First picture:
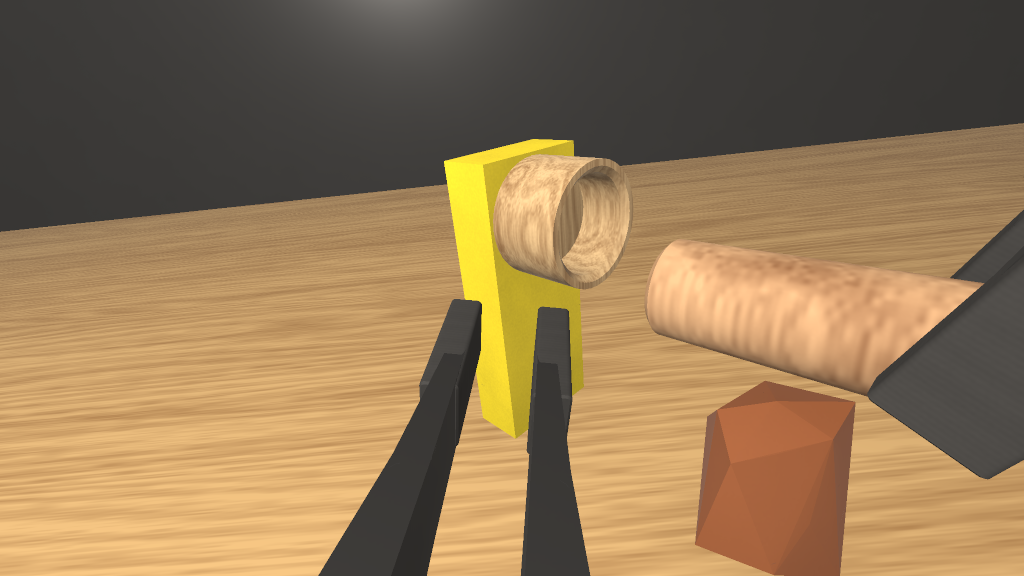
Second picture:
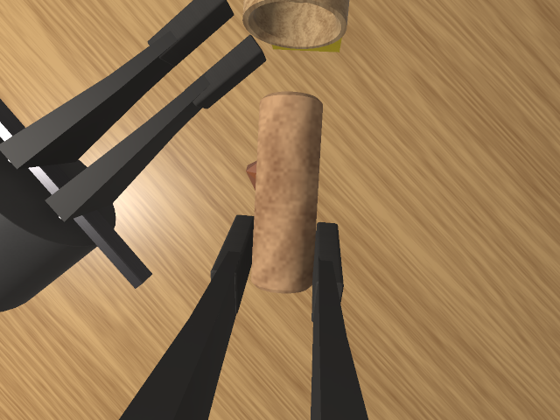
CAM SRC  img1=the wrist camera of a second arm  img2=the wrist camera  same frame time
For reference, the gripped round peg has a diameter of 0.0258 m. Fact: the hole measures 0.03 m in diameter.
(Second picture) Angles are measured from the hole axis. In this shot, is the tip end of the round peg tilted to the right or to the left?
It's tilted to the left.

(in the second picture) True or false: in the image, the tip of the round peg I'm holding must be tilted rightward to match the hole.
True

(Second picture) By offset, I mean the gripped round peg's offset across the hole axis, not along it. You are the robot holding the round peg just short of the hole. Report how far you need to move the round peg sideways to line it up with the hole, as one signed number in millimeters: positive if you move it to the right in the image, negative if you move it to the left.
-1.2 mm

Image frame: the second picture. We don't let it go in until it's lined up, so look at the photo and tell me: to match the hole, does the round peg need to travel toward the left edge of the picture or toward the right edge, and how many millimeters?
Toward the left edge, 1.2 mm

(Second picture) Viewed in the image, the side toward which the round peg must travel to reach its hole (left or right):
Left

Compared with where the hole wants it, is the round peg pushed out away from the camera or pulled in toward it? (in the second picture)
Pushed out
